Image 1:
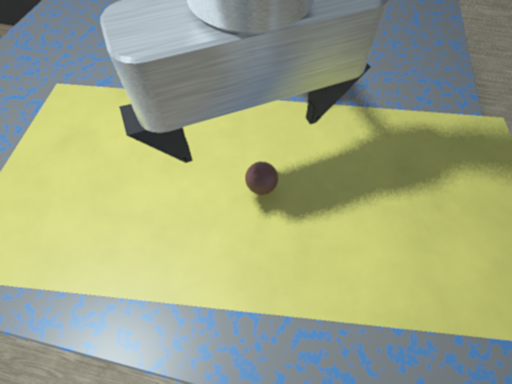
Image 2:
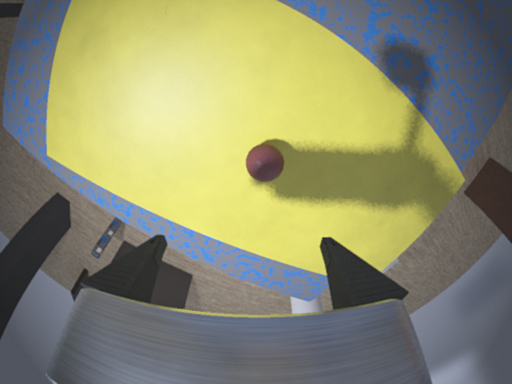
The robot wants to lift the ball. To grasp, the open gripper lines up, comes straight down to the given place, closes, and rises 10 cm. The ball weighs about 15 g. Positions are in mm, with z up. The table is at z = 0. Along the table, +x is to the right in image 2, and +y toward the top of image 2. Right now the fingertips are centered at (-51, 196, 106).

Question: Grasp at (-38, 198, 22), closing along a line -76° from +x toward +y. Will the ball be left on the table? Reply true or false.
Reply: false
